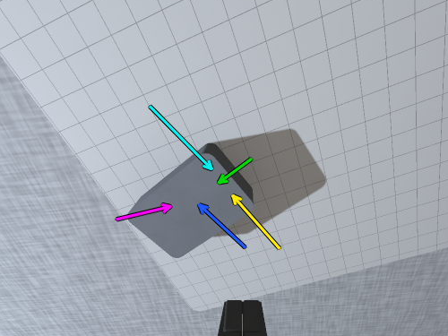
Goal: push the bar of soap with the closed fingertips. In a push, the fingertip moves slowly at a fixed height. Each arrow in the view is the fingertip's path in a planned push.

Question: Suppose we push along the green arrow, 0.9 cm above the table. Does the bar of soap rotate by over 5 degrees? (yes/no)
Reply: no
